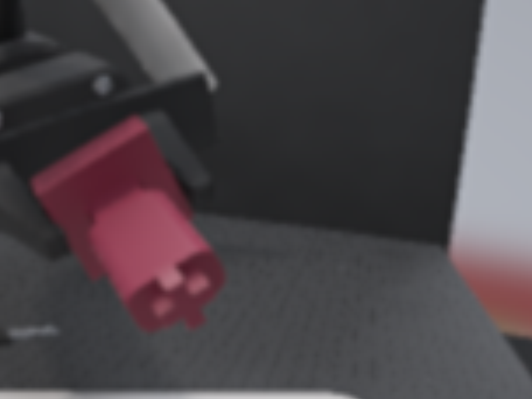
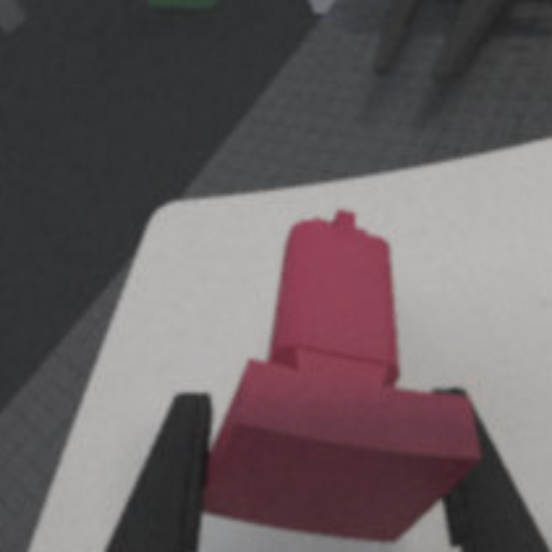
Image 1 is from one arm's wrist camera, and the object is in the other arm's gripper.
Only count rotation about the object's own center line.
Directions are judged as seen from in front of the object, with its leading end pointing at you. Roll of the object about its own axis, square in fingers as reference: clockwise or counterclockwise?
Counterclockwise

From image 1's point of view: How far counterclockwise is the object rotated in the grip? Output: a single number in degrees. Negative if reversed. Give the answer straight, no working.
15.8

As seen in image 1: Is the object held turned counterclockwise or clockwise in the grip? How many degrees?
15.8° counterclockwise

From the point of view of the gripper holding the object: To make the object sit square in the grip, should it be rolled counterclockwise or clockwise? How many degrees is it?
15.8° counterclockwise

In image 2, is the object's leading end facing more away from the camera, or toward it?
Away
